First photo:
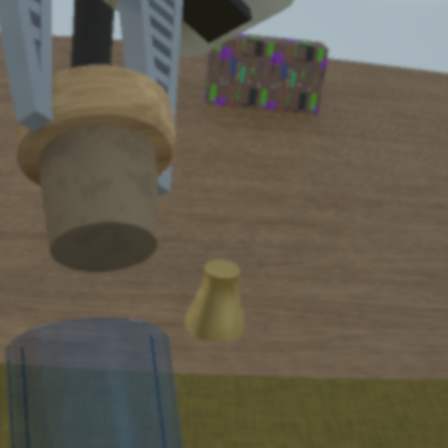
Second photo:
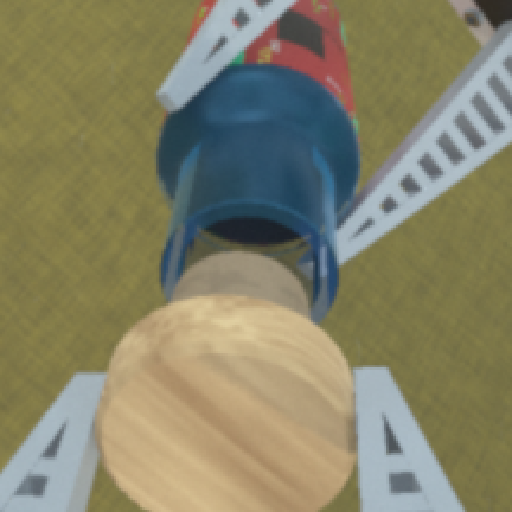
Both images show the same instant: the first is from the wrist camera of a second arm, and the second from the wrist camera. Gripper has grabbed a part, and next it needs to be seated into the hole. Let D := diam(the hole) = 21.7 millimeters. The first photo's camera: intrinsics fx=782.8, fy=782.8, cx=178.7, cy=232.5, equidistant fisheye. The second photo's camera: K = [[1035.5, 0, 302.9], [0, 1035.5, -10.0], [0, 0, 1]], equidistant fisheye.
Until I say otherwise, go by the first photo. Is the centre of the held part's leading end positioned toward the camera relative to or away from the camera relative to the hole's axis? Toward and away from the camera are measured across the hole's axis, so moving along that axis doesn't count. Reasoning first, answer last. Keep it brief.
The first photo: leading end at [103, 248], hole at [87, 347]
The second photo: leading end at [240, 309], hole at [248, 279]
Let g be the gap along the axis, d the offset away from the first photo's camera, and s the offset to the right in the first photo
s ≈ 4.1 mm
In the first photo it looks 16.4 mm out along the axis: 0.94 g - 0.34 d + 0.01 s = 16.4
In the second photo it looks 4.2 mm out along the axis: 0.53 g + 0.63 d - 0.57 s = 4.2
Solving: g = 16.2 mm, d = -3.3 mm
Answer: toward
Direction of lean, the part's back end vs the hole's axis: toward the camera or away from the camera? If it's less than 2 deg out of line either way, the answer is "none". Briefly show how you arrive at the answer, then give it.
Leading end at [103, 248]
20 mm back along its center line: [96, 151]
If it were straight, that would be at [95, 150]
The difference has a component of 0.5 px away from the camera
At about 3.07 px/mm, that's 0.5 / 3.07 = 0.2 mm
Its back end leans asin(0.2 / 20) = 1° that way, so its leading end points toward the camera
Answer: none
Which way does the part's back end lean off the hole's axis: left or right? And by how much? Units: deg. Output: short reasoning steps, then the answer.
Leading end at [103, 248]
20 mm back along its center line: [96, 151]
If it were straight, that would be at [95, 150]
The difference has a component of 1.4 px right
At about 5.5 px/mm, that's 1.4 / 5.5 = 0.3 mm
Its back end leans asin(0.3 / 20) = 1° that way, so its leading end points left
Answer: 1 deg right
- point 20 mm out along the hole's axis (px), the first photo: [79, 239]
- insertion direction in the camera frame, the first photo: [0.12, 0.88, -0.46]
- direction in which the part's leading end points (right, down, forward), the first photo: [0.11, 0.88, -0.47]
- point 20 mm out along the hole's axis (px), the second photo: [243, 357]
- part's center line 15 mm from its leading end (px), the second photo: [232, 376]
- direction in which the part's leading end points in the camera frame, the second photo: [0.01, -0.27, 0.96]
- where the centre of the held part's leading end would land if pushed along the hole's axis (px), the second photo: [245, 249]
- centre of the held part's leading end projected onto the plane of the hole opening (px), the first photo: [112, 338]
